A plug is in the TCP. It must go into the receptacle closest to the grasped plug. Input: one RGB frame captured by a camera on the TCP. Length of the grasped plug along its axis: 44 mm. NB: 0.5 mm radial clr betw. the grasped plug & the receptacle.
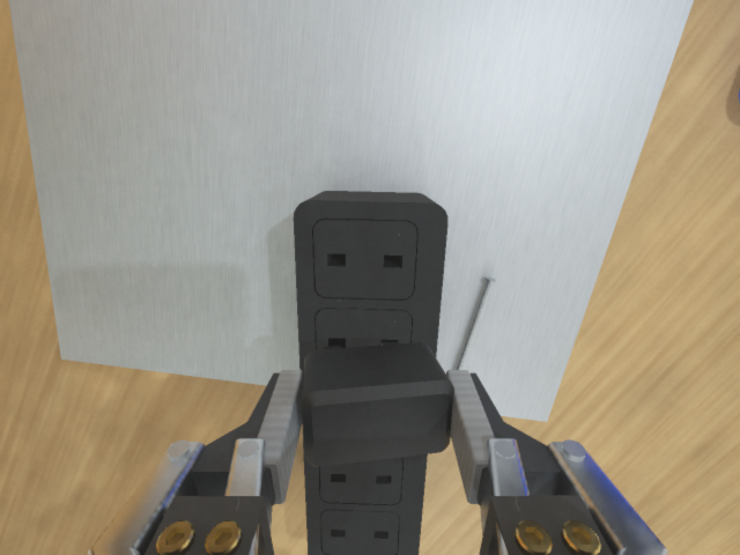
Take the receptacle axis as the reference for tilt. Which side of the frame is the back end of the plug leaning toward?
Right
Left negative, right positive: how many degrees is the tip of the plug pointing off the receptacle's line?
-9.5°
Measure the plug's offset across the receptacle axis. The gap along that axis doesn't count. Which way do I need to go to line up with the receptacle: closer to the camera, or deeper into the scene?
Deeper into the scene.
